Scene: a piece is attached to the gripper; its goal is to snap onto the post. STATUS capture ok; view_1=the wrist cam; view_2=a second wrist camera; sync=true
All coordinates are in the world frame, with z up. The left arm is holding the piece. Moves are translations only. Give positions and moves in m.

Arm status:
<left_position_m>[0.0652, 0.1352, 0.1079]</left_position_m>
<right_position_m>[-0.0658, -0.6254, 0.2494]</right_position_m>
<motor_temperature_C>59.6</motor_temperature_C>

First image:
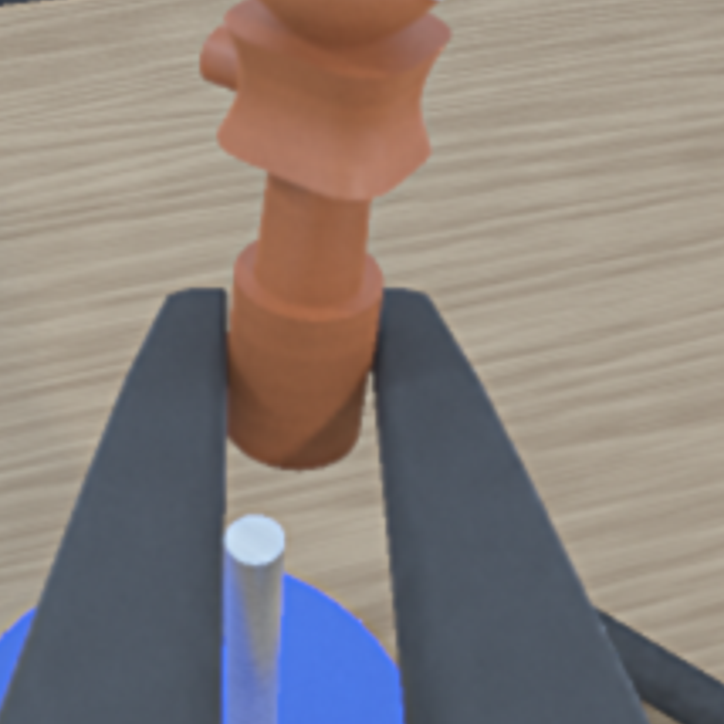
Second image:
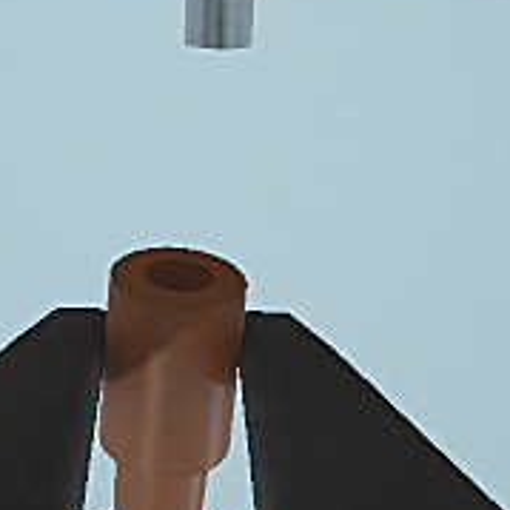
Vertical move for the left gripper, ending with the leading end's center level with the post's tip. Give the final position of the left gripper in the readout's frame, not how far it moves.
[0.0652, 0.1352, 0.0812]
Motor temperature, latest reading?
59.6 C
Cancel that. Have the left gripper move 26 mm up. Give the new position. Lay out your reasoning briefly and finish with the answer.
Now at [0.0652, 0.1352, 0.1079]
Move by [0.0000, 0.0000, 0.0260]
x: 0.0652 + 0.0000 = 0.0652
y: 0.1352 + 0.0000 = 0.1352
z: 0.1079 + 0.0260 = 0.1339
Answer: [0.0652, 0.1352, 0.1339]
